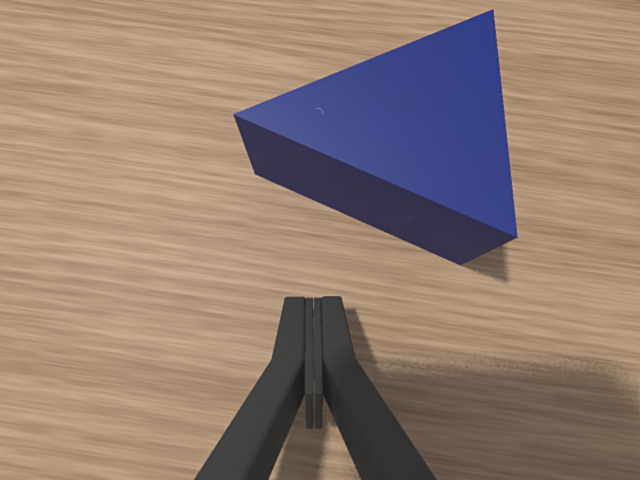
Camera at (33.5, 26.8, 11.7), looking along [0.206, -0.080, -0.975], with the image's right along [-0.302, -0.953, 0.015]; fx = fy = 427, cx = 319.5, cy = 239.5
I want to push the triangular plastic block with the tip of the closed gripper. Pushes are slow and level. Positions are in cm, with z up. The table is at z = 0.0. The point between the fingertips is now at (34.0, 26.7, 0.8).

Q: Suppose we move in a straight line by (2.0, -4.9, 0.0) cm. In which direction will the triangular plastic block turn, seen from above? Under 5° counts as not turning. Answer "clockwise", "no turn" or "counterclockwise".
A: counterclockwise

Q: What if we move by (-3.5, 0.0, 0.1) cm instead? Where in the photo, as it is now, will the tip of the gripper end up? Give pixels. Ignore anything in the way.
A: (358, 460)
